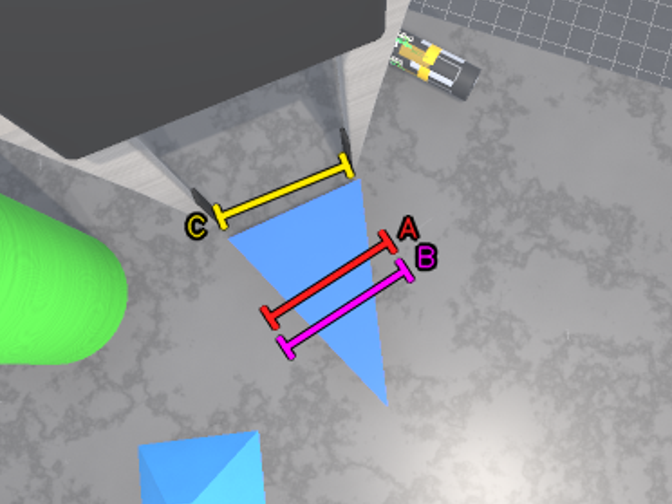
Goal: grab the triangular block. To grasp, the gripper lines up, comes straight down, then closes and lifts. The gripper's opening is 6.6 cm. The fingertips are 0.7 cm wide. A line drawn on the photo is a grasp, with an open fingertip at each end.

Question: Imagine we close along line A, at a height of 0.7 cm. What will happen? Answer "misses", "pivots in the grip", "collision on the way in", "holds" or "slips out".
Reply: holds
